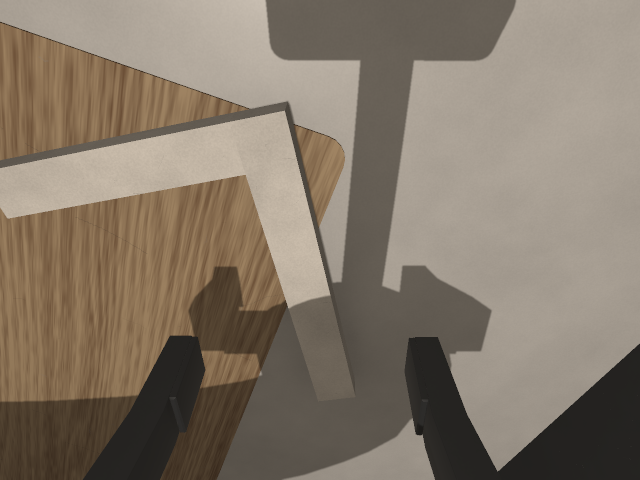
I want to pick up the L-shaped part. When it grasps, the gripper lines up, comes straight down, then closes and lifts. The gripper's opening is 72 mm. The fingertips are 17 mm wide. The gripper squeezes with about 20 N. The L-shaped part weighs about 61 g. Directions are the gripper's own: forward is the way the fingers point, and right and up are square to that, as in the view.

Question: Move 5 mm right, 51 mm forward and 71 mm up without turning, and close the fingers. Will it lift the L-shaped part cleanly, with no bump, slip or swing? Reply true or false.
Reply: false

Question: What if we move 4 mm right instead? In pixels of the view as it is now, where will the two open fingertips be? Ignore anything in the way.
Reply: [213, 353] and [417, 354]

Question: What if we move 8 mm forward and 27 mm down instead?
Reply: [218, 386] and [397, 387]

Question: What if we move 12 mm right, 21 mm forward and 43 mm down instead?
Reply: [256, 384] and [417, 386]
